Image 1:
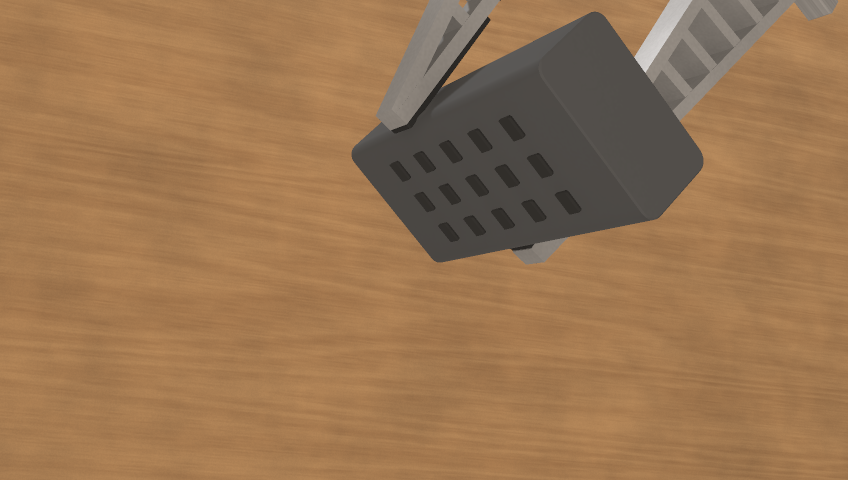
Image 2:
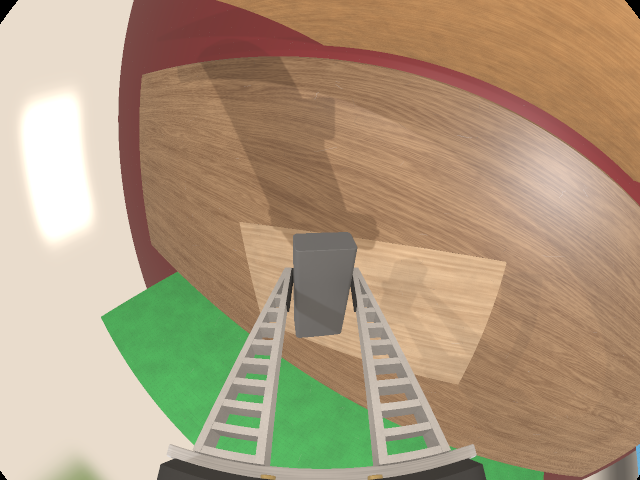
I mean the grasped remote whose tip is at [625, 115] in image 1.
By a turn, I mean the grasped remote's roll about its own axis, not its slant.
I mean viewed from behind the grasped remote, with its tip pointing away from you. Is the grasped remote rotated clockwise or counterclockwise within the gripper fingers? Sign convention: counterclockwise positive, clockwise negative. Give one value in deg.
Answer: 9
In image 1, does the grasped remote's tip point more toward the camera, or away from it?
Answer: toward
